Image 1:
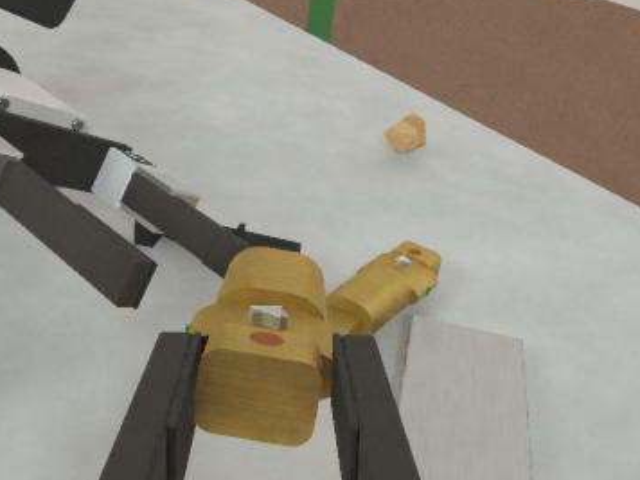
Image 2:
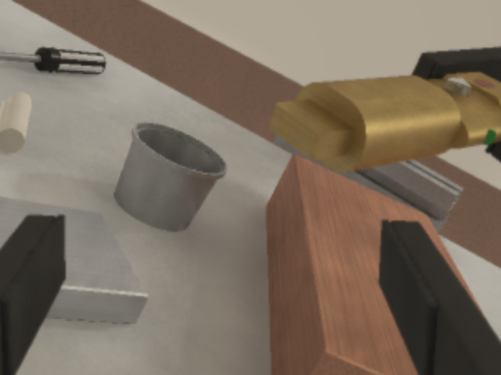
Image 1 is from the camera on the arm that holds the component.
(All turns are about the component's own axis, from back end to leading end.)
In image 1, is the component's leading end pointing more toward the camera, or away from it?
away

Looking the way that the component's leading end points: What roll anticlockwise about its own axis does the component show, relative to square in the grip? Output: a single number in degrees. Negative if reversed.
-8

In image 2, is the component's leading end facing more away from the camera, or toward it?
toward

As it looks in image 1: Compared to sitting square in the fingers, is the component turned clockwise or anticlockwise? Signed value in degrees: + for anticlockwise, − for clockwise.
-8

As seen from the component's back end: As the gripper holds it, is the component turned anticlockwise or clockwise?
clockwise

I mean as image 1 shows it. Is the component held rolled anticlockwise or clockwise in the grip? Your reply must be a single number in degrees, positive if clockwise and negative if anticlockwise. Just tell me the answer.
8
